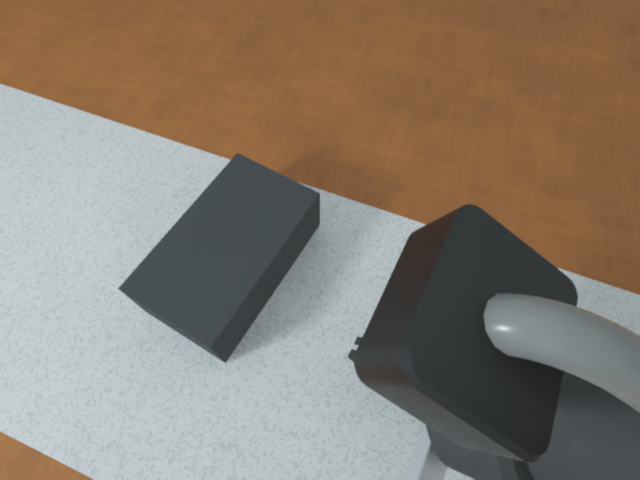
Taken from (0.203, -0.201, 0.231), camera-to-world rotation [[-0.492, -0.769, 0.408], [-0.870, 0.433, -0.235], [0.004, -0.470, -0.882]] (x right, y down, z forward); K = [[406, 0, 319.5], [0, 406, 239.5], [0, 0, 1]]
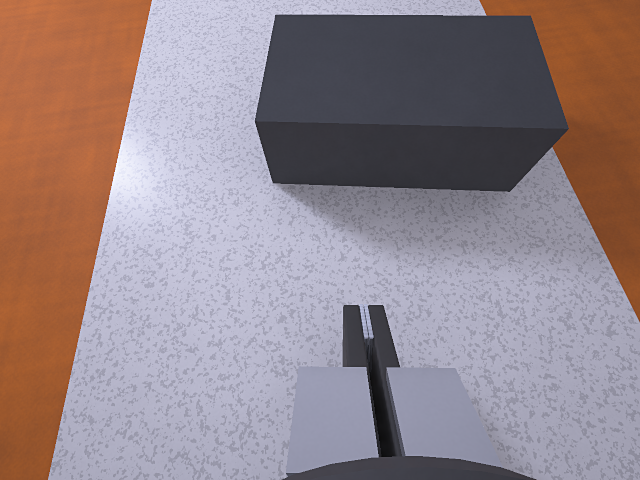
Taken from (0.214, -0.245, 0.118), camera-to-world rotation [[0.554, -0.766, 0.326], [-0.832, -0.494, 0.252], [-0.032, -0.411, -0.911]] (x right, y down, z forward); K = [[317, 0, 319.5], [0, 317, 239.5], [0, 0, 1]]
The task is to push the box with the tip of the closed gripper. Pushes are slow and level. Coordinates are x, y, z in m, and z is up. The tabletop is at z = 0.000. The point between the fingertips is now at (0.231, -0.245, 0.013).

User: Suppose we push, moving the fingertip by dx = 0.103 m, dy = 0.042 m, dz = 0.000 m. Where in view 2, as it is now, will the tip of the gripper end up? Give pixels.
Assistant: (397, 88)

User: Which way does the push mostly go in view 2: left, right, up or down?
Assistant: up

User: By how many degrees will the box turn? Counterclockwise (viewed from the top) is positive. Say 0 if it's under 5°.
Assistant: 0

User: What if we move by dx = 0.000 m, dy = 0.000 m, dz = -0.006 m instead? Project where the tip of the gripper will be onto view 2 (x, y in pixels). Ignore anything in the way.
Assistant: (360, 336)

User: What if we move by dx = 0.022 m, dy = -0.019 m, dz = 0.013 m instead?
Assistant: (461, 299)
